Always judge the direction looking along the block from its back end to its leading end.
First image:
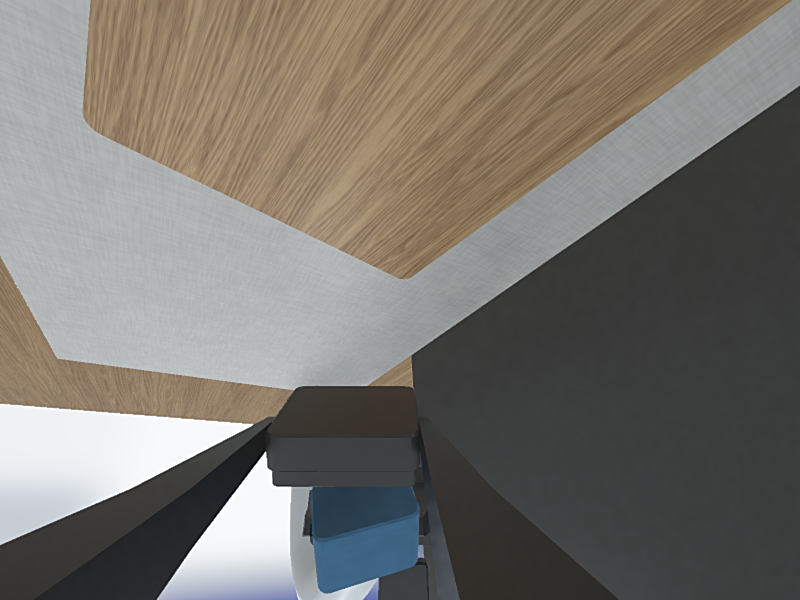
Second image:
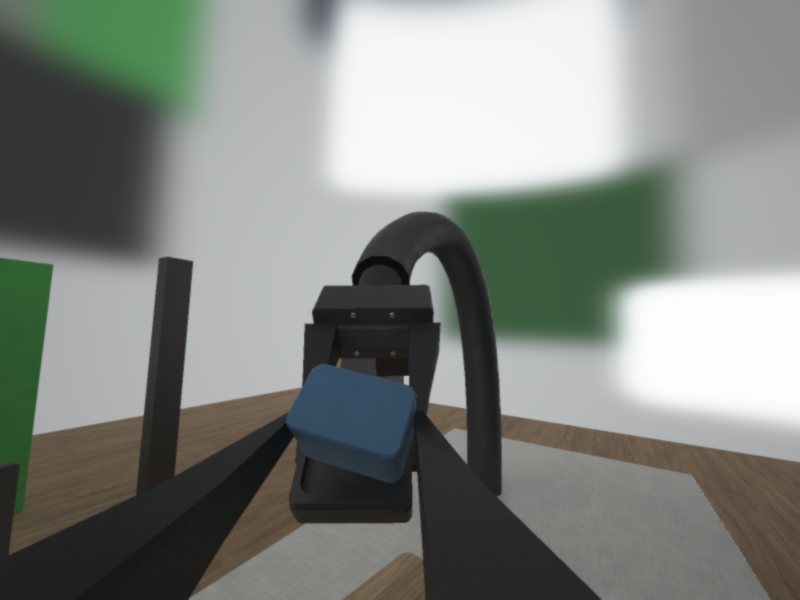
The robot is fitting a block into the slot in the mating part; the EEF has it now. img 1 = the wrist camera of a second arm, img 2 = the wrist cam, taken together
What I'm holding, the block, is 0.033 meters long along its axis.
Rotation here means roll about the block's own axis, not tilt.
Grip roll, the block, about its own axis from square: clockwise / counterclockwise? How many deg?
16.1 degrees clockwise

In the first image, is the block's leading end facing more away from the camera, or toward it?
toward

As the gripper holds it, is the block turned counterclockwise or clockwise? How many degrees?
16.1 degrees clockwise
